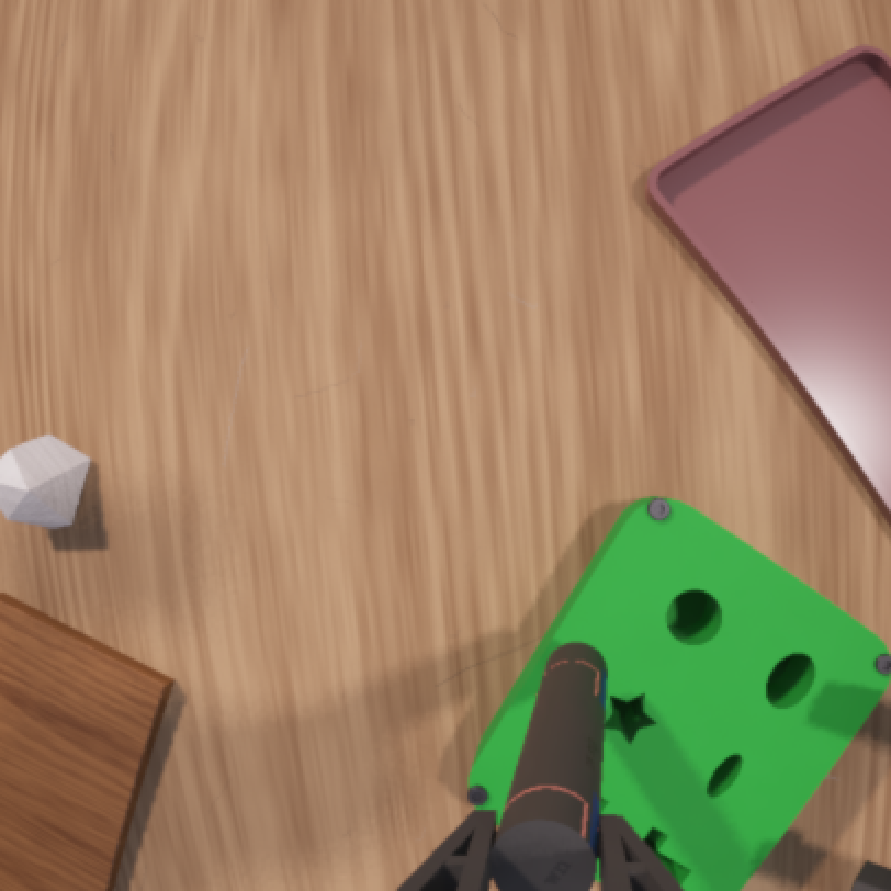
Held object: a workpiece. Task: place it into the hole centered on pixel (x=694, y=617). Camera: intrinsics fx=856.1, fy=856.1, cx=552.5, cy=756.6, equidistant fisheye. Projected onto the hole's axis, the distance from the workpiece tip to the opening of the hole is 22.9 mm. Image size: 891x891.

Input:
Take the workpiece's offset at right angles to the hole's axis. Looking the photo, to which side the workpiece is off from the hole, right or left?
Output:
Left
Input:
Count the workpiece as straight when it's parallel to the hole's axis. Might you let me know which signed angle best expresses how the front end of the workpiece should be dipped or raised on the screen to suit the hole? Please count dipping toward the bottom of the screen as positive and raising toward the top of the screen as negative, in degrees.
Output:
+4°
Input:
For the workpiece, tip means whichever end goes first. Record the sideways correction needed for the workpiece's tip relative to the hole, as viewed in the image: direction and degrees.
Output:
Left, 4°
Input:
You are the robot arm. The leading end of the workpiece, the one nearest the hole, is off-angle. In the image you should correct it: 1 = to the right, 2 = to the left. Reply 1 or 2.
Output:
2
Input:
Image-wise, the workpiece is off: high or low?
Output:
Low
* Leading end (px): (576, 671)
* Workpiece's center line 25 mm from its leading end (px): (570, 704)
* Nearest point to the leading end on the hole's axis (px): (708, 632)
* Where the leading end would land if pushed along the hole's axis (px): (575, 653)
